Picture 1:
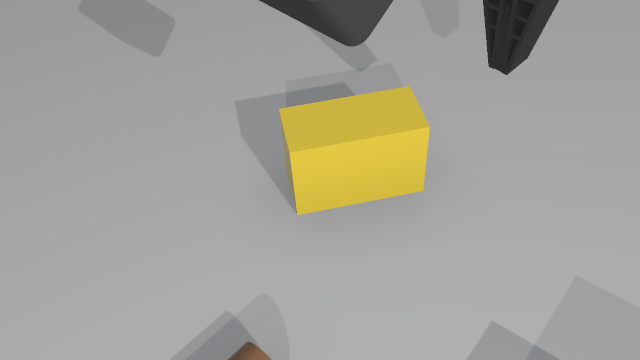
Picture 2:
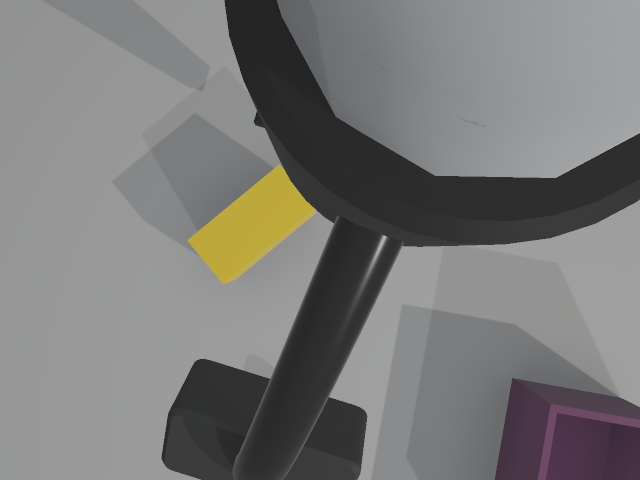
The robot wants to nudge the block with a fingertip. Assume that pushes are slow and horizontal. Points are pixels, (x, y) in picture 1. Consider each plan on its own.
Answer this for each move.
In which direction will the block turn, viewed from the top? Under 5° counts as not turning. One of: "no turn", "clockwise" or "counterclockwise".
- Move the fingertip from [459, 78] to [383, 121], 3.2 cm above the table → no turn
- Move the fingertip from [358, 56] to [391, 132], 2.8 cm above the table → clockwise
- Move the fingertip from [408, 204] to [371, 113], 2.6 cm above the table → counterclockwise
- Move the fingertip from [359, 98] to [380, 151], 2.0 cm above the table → clockwise
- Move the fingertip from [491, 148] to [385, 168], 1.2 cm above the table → clockwise
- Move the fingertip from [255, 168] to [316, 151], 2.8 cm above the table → no turn
